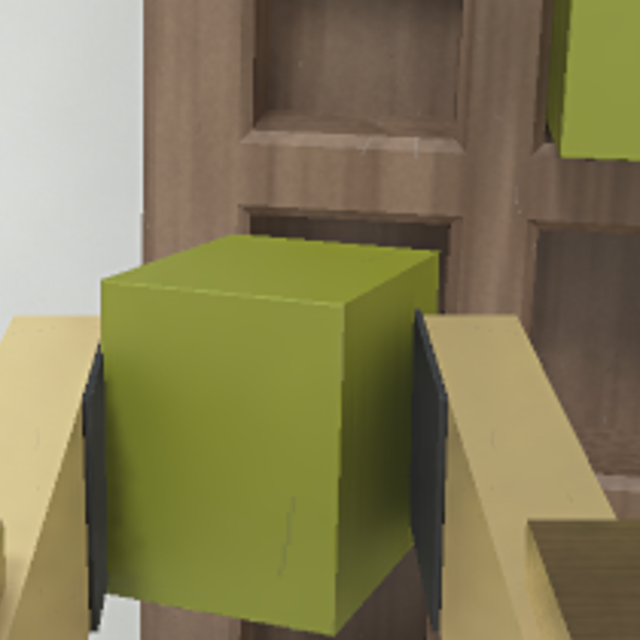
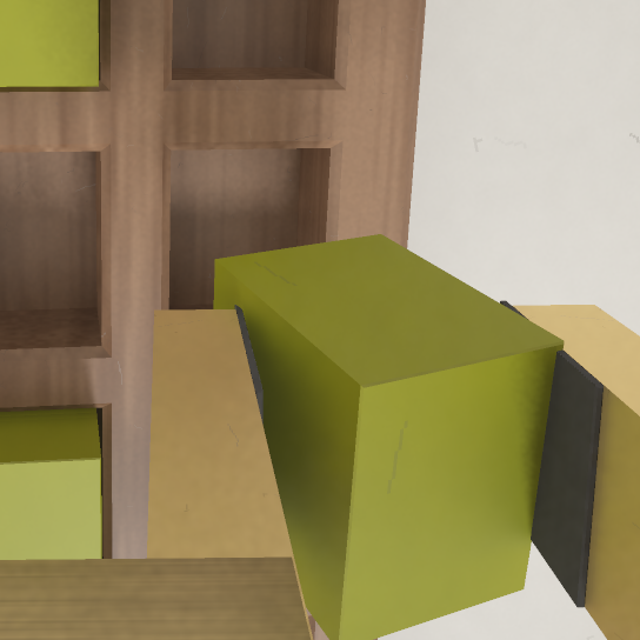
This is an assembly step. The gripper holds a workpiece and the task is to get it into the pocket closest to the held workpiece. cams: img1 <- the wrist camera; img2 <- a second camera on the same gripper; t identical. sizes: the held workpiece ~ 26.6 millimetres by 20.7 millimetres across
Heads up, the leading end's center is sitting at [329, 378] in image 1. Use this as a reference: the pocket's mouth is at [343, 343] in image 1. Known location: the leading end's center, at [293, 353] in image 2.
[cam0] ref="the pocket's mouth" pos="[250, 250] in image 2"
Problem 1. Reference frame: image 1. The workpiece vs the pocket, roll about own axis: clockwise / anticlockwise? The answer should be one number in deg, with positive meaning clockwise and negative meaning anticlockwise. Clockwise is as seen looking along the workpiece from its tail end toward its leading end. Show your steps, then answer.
Across its leading end, its midline runs from [325, 511] to [334, 242]
Matched to the pocket, that would run from [322, 510] to [337, 242]
So it's rolled about 1° anticlockwise
=> -1

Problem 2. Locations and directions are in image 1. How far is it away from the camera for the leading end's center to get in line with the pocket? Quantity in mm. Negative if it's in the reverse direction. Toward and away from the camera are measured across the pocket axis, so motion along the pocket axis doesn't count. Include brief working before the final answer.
Image 1: leading end at [329, 378], pocket at [343, 343]
Image 2: leading end at [293, 353], pocket at [250, 250]
Let g be the gap along the axis, d the offset away from image 1's camera, and s the offset to the right in image 1
s ≈ -0.6 mm
In image 1 it looks 3.6 mm out along the axis: 0.31 g + 0.95 d + 0.01 s = 3.6
In image 2 it looks 12.4 mm out along the axis: 0.37 g - 0.65 d - 0.66 s = 12.4
Solving: g = 24.9 mm, d = -4.3 mm
=> +4.3

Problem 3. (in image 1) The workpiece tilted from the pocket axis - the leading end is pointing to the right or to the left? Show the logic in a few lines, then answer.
Leading end at [329, 378]
20 mm back along its center line: [251, 431]
If it were straight, that would be at [311, 456]
The difference has a component of 64.5 px to the left
At about 11.96 px/mm, that's 64.5 / 11.96 = 5.4 mm
Its tail end leans asin(5.4 / 20) = 16° that way, so its leading end points to the right
=> Right

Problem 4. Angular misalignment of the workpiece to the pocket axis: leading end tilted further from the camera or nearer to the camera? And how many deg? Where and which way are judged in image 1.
Further, 2°
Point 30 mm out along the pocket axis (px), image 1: [322, 440]
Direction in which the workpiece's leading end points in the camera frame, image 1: [0.37, -0.14, 0.92]
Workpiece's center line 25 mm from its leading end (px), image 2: [432, 481]
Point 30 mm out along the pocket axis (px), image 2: [309, 333]
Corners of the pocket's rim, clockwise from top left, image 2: [172, 152], [333, 149], [323, 341], [169, 347]
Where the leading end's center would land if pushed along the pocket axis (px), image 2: [247, 280]
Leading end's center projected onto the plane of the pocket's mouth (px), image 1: [347, 305]

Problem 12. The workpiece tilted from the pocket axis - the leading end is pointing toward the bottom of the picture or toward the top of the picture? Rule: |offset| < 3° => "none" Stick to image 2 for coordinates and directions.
Up
